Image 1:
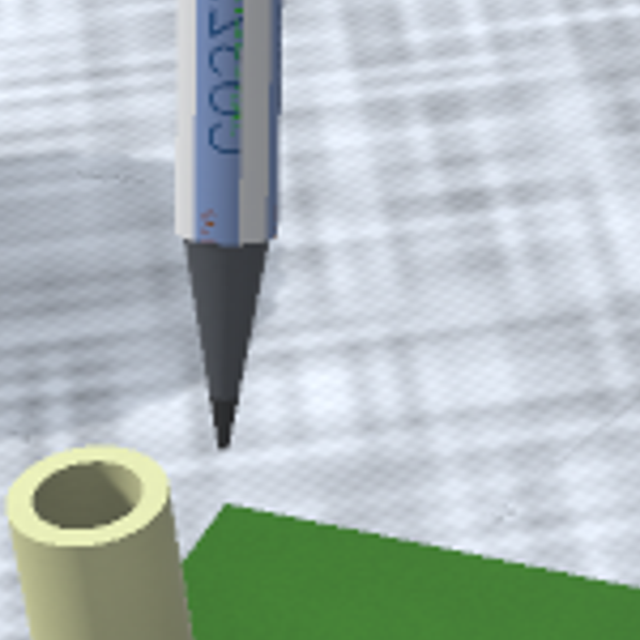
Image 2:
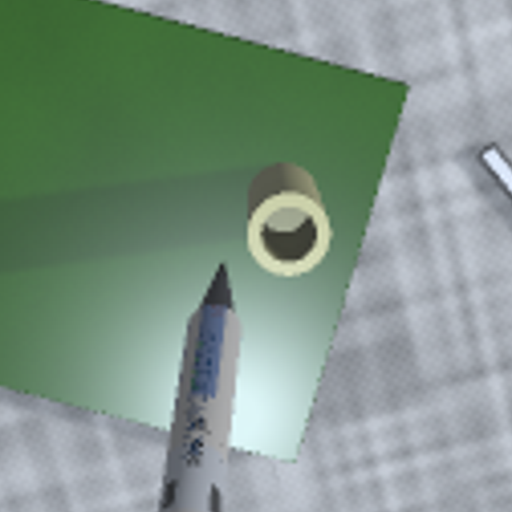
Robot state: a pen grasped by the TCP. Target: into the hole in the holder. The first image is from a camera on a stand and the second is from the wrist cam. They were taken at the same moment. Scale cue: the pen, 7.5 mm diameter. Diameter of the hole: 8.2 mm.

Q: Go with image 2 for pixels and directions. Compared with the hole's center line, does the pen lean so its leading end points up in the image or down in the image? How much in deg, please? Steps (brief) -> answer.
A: Leading end at (222, 264)
50 mm back along its center line: (193, 482)
If it were straight, that would be at (216, 343)
The difference has a component of 146.4 px down in the image
At about 8.22 px/mm, that's 146.4 / 8.22 = 17.8 mm
Its tail end leans asin(17.8 / 50) = 21° that way, so its leading end points up in the image
Answer: 21° up

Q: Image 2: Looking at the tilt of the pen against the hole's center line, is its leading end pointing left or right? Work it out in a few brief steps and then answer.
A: Leading end at (222, 264)
50 mm back along its center line: (193, 482)
If it were straight, that would be at (216, 343)
The difference has a component of 21.9 px left
At about 8.55 px/mm, that's 21.9 / 8.55 = 2.6 mm
Its tail end leans asin(2.6 / 50) = 3° that way, so its leading end points right
Answer: Right

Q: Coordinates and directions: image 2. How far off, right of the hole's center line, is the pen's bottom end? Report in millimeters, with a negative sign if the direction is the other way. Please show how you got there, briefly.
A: Leading end at (222, 264), hole at (288, 234)
Gap along the axis ≈ 1.4 mm
Pushed straight in, it lands at (223, 262)
Its miss has a component of 65.2 px left
Scale that way ≈ 6.82 px/mm
Offset = 65.2 / 6.82 = 9.6 mm
Answer: -9.6

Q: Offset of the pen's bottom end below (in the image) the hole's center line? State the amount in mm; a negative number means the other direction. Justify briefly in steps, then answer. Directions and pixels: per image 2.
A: Leading end at (222, 264), hole at (288, 234)
Gap along the axis ≈ 1.4 mm
Pushed straight in, it lands at (223, 262)
Its miss has a component of 28.9 px down in the image
Scale that way ≈ 6.79 px/mm
Offset = 28.9 / 6.79 = 4.3 mm
Answer: 4.3

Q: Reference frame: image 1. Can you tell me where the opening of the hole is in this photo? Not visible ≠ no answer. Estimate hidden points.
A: (87, 495)

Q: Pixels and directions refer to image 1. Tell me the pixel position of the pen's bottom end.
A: (223, 449)

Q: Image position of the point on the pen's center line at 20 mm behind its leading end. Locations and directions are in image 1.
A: (227, 187)

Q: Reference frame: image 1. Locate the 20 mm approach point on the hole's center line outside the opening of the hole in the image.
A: (48, 273)

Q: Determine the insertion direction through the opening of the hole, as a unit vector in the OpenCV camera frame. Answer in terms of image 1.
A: [0.02, 0.79, 0.61]

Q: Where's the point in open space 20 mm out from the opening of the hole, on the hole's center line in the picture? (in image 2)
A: (293, 258)

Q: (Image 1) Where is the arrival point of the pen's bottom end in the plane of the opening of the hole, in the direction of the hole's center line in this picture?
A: (225, 464)

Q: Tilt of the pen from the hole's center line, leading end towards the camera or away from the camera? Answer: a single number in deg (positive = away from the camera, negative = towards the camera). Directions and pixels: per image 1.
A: -19

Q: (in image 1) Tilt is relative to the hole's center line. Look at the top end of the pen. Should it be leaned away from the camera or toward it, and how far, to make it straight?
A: Toward the camera, 19 degrees
